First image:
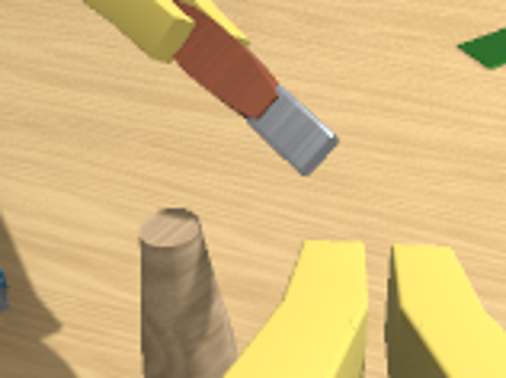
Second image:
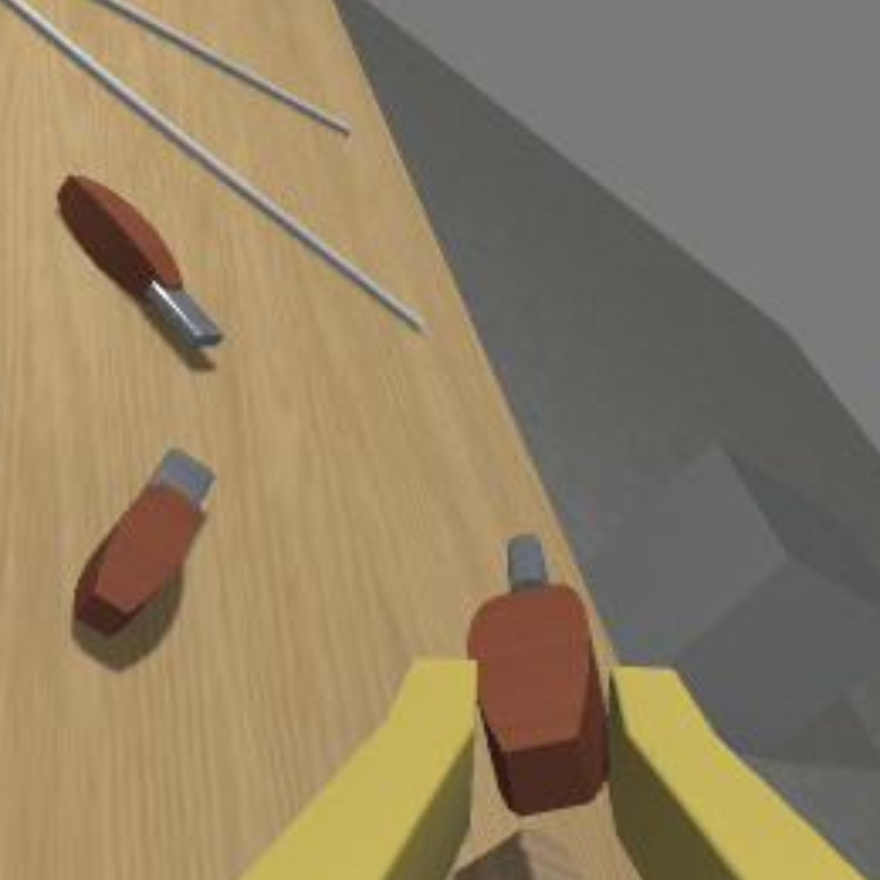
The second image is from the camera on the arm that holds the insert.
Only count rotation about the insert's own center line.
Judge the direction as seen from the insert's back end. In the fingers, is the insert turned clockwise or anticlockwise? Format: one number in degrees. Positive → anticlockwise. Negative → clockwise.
15
